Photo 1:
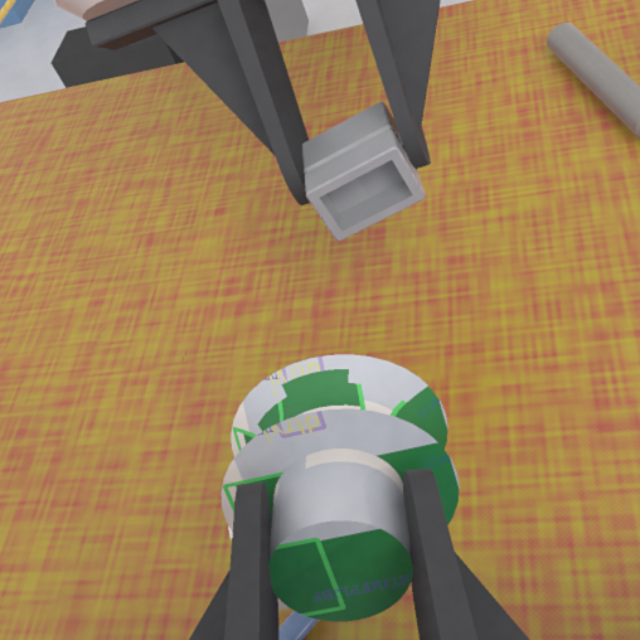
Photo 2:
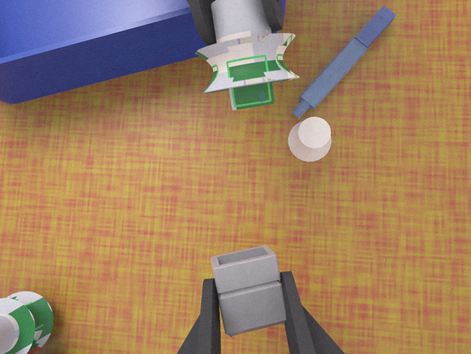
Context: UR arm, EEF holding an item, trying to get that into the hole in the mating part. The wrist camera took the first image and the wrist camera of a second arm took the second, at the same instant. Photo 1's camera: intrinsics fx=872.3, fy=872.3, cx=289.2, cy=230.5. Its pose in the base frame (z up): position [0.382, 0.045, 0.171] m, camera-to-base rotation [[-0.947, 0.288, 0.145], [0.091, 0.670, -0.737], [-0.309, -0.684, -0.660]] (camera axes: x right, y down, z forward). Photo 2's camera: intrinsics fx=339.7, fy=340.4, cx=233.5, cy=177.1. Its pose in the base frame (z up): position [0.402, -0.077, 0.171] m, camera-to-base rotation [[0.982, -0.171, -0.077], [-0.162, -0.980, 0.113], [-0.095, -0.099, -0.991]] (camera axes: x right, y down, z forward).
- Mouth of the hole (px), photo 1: [366, 196]
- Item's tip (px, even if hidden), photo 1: [338, 409]
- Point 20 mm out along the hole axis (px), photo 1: [377, 250]
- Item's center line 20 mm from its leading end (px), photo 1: [339, 494]
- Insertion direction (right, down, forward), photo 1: [-0.03, -0.54, 0.84]
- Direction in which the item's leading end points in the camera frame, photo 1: [0.04, -0.42, 0.91]
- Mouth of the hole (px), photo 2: [242, 255]
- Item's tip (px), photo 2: [253, 106]
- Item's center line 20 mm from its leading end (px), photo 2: [245, 47]
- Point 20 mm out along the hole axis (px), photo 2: [231, 198]
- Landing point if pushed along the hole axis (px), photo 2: [277, 243]
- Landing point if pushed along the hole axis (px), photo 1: [319, 243]
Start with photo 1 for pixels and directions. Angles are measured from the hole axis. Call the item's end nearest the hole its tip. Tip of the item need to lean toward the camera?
Yes
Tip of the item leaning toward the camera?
No
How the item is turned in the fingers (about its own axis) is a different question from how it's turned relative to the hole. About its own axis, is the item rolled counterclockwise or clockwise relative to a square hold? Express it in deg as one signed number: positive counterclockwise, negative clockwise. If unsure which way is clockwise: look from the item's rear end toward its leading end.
12
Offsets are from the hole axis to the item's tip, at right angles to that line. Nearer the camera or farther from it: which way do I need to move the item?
Nearer the camera.
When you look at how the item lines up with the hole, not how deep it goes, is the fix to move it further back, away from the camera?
No
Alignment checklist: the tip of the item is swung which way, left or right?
right
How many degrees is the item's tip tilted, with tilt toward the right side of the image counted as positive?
3°
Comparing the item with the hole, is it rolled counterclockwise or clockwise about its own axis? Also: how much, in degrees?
Clockwise, 13°
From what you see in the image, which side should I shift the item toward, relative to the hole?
The right
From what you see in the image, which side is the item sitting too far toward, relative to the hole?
The left
